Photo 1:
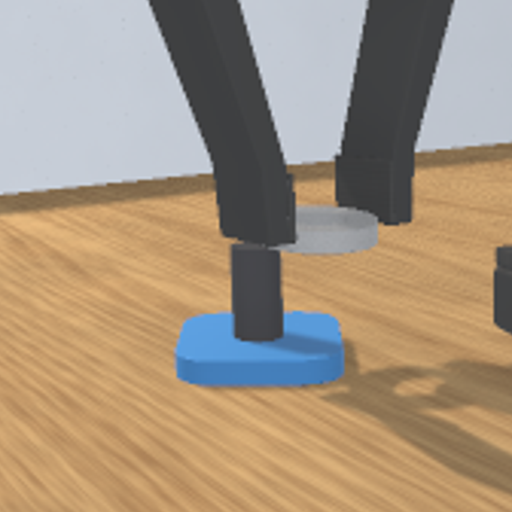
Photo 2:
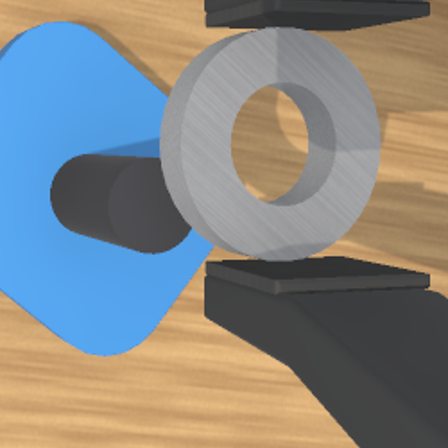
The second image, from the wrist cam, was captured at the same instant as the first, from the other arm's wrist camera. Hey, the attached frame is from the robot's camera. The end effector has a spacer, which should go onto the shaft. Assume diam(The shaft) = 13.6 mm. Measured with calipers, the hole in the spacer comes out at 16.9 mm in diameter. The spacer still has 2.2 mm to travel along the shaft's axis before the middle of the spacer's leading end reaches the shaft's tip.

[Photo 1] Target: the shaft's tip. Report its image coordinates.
(255, 245)
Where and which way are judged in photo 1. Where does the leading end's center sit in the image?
(316, 239)
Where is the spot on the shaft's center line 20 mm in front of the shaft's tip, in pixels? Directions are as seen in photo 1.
(252, 171)
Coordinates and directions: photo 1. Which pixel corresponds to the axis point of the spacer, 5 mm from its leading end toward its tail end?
(316, 221)
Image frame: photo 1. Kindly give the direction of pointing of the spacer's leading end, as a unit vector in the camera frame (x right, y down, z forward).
[0.01, 1.00, 0.10]
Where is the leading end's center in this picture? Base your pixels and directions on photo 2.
(258, 143)
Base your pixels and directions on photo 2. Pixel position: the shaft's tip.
(153, 205)
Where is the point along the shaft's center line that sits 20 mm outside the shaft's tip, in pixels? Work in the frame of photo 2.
(227, 218)
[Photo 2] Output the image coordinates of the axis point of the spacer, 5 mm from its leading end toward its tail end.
(280, 144)
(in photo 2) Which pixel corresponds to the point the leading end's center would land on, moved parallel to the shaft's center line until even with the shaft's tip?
(250, 143)
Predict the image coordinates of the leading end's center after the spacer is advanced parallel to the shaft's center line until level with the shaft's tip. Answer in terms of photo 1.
(316, 248)
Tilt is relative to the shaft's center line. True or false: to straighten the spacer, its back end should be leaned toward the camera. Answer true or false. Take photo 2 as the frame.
true
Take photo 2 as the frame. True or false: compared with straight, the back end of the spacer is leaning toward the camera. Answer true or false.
false
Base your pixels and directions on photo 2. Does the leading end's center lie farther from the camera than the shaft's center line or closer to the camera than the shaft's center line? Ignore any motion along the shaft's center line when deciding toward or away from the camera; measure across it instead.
Farther
